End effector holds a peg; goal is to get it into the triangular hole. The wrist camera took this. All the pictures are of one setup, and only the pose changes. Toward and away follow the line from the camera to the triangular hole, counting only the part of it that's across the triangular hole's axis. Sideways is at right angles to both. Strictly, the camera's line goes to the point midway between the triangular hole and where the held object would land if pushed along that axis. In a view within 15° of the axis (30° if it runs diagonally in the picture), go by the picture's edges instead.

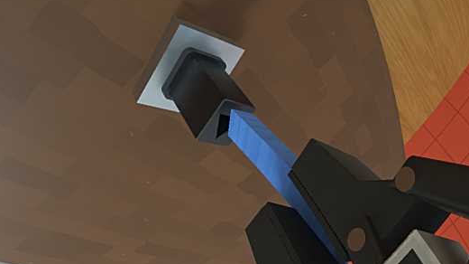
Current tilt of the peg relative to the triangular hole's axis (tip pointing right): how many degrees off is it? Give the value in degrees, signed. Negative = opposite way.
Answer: -8
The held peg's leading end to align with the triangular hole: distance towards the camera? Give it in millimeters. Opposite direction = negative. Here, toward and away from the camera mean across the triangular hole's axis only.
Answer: -4.0
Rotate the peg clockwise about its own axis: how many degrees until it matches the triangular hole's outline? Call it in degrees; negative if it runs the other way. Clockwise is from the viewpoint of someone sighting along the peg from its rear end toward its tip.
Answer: 0
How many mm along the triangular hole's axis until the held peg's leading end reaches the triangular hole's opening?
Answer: 3.4 mm

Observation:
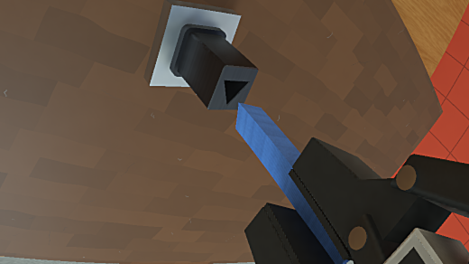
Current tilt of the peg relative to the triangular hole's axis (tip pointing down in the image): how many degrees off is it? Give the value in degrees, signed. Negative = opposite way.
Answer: 0
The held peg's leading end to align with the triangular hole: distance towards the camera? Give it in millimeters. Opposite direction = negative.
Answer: -3.7
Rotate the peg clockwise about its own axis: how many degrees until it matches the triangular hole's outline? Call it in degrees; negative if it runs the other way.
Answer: -10
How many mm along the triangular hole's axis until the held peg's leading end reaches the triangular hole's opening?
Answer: 13.8 mm

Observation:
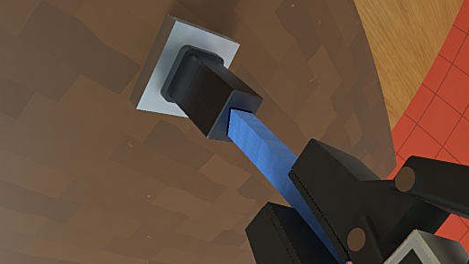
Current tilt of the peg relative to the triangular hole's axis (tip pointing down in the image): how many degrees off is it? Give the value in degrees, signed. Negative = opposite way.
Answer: 0
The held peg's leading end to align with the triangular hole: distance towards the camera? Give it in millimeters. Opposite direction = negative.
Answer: 0.0
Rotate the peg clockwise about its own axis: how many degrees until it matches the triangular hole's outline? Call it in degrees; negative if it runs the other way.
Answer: 0
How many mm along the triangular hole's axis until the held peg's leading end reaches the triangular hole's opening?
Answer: 0.1 mm

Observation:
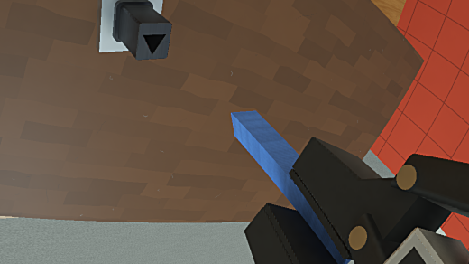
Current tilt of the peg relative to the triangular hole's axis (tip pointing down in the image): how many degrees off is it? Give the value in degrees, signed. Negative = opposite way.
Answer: +1
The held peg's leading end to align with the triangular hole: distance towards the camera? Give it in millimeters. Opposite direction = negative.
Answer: +0.2
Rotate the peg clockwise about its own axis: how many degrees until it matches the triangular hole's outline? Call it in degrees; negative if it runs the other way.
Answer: -4
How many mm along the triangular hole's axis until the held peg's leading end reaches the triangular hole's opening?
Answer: 68.0 mm
